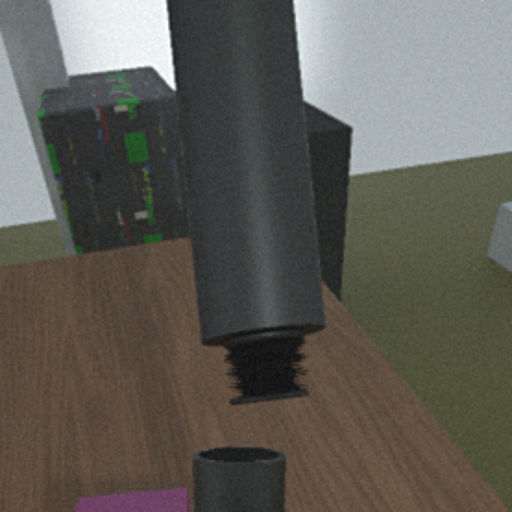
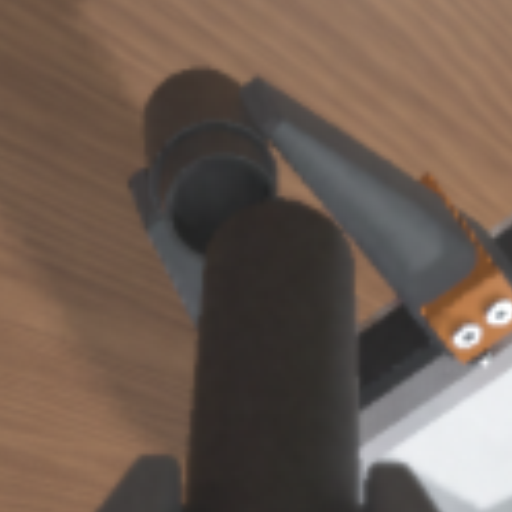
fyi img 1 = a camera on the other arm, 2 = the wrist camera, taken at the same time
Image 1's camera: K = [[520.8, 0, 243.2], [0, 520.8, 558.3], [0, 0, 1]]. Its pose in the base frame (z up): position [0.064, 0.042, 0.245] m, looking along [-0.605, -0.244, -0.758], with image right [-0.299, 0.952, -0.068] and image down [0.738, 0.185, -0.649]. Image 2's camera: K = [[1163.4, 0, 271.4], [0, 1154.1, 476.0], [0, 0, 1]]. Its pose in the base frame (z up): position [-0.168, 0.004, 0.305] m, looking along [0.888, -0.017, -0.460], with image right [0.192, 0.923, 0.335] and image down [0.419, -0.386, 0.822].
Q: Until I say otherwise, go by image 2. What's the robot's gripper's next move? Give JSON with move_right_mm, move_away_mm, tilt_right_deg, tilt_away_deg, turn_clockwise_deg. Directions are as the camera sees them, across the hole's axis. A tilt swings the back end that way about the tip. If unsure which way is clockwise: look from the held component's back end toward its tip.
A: {"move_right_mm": -7.5, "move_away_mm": -3.2, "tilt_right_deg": 8, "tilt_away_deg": 3, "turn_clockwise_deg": 0}
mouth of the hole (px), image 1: [239, 454]
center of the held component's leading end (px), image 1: [269, 400]
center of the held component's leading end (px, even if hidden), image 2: [280, 242]
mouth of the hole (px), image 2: [222, 212]
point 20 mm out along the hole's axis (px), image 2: [235, 261]
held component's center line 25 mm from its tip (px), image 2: [278, 312]
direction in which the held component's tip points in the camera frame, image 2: [0.02, -0.57, 0.82]
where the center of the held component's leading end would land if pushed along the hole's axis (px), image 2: [271, 216]
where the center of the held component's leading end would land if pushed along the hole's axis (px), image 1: [268, 459]
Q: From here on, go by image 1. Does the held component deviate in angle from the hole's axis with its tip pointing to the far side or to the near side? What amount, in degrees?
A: 5 degrees to the near side
